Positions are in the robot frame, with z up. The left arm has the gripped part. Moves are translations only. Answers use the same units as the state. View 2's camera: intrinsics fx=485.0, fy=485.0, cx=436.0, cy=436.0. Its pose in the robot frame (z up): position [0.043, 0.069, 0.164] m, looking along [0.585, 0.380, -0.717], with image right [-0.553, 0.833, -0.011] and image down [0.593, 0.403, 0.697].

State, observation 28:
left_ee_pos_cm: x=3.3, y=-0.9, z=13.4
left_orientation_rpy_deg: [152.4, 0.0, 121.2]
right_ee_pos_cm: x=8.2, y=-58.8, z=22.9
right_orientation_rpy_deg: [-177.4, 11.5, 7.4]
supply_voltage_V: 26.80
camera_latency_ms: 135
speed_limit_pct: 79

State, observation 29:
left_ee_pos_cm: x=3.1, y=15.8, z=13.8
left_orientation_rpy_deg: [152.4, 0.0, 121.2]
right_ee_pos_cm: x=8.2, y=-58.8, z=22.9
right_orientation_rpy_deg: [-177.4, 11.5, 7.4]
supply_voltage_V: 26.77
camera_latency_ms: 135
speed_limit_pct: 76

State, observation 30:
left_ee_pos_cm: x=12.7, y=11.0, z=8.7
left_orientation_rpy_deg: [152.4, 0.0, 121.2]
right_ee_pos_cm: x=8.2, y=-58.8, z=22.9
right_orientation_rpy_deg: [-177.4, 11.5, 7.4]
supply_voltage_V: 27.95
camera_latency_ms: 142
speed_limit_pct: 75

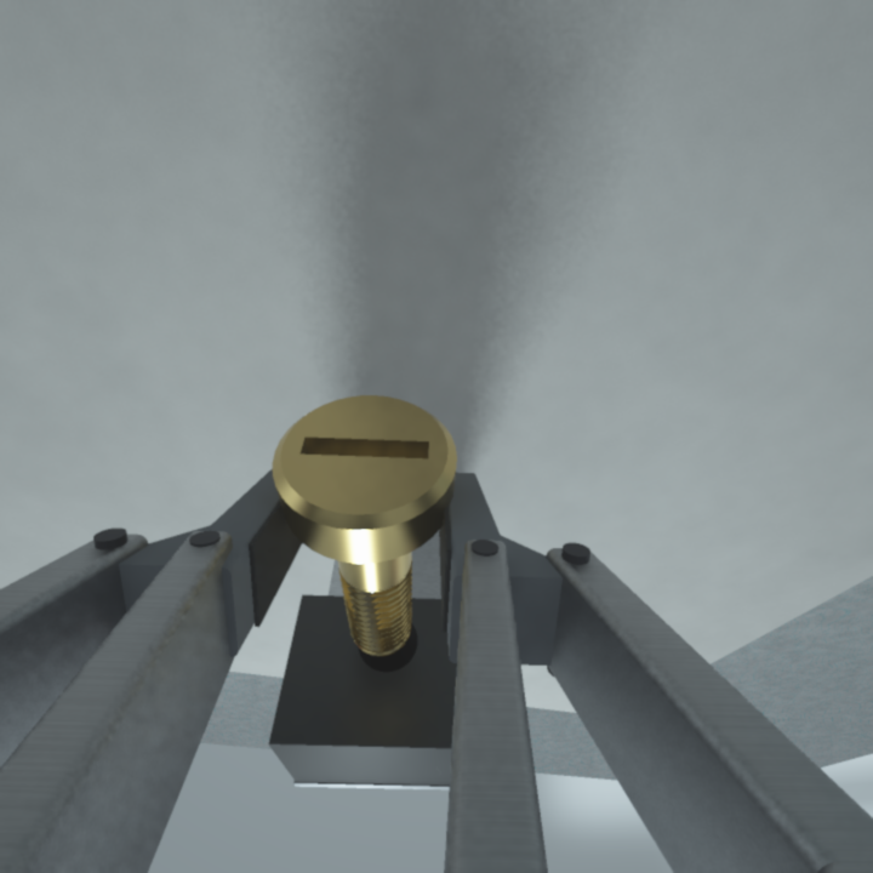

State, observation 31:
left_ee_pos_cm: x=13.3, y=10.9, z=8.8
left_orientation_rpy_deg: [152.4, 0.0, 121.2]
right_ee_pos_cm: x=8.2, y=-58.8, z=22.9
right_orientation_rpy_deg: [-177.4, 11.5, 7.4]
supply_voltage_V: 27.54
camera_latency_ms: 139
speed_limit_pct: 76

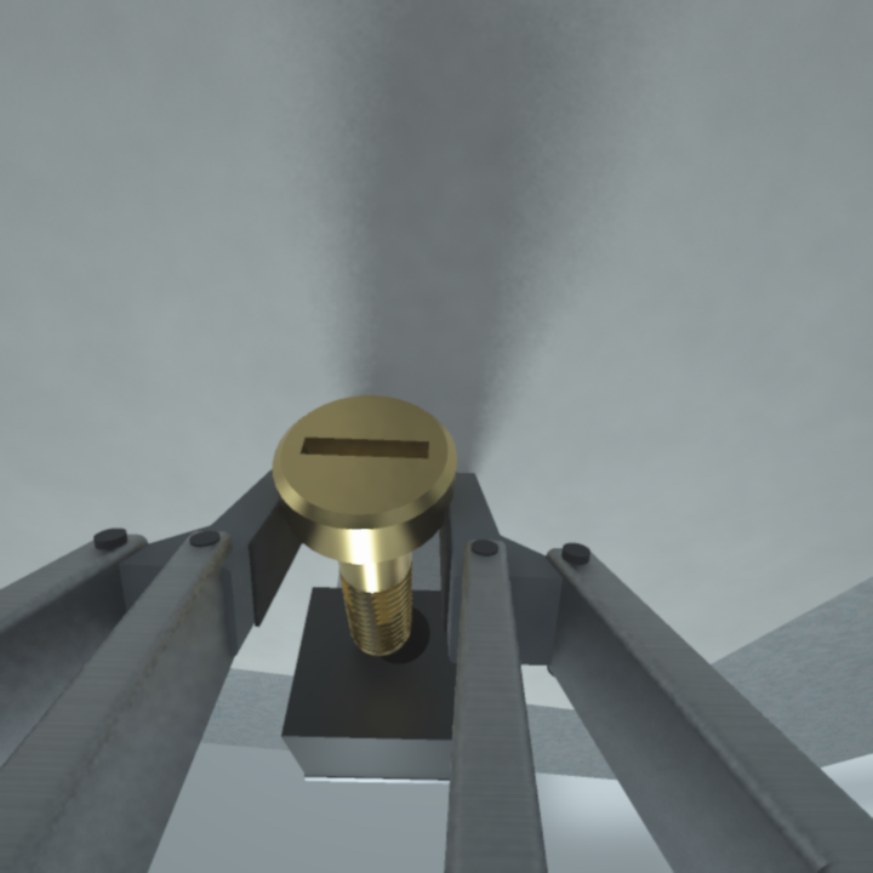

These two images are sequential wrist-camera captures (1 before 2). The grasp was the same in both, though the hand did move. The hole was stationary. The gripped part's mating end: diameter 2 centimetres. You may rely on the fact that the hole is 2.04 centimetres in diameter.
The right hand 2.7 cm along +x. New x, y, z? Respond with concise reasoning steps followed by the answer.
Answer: Now at x=8.2, y=-58.8, z=22.9
Move by x=2.7, y=0.0, z=0.0
x: 8.2 + 2.7 = 10.9
y: -58.8 + 0.0 = -58.8
z: 22.9 + 0.0 = 22.9
Answer: x=10.9, y=-58.8, z=22.9
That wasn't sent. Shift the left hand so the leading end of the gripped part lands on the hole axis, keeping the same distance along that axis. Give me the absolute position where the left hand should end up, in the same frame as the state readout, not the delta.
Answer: x=13.0, y=11.4, z=8.7
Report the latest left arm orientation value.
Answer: [152.4, 0.0, 121.2]
